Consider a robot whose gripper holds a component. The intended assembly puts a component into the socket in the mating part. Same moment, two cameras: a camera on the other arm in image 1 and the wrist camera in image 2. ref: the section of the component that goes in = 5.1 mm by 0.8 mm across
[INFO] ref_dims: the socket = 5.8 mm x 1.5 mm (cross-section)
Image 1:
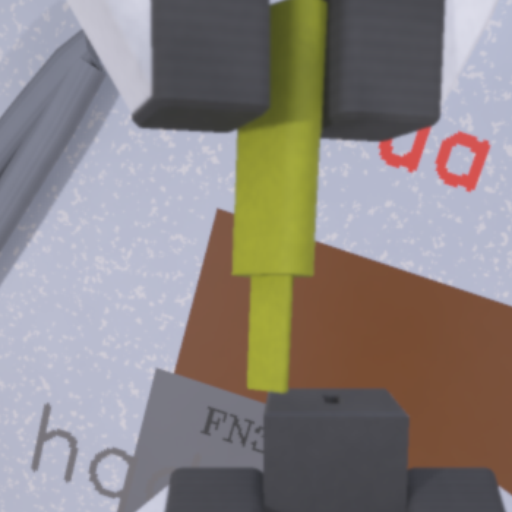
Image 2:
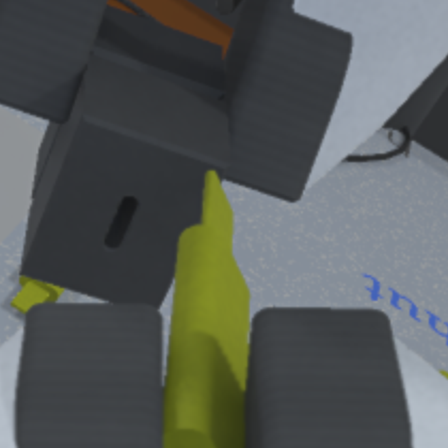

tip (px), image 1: (267, 390)
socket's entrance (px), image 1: (331, 399)
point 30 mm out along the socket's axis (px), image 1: (336, 66)
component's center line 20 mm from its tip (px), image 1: (276, 157)
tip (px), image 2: (220, 193)
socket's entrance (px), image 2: (121, 224)
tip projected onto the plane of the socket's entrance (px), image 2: (219, 182)
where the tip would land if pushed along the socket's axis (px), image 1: (267, 409)

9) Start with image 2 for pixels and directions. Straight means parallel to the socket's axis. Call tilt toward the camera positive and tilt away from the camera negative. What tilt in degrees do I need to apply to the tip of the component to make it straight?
-3°

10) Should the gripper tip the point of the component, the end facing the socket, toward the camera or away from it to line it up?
Away from it

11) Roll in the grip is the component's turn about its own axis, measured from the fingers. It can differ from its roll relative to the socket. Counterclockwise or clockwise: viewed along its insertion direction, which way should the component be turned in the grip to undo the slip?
It should be turned clockwise in the grip.

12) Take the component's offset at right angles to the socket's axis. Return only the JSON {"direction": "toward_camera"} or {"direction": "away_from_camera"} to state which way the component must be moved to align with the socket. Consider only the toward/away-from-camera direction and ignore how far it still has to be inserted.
{"direction": "away_from_camera"}

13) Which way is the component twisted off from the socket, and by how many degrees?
Counterclockwise, 44°

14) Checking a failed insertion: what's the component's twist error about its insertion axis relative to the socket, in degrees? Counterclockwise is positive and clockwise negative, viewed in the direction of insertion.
44°

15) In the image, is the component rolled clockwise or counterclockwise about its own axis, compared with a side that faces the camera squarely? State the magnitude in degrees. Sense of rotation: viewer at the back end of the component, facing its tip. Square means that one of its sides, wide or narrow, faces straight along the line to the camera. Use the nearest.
24° counterclockwise

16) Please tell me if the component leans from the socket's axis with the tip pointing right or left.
right

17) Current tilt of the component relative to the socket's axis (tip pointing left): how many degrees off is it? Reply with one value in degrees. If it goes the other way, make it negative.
-4

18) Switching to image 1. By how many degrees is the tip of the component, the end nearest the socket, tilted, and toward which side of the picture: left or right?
3° to the left

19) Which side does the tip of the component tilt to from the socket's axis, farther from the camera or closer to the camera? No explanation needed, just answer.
closer

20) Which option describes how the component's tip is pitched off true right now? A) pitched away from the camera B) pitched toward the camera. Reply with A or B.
B
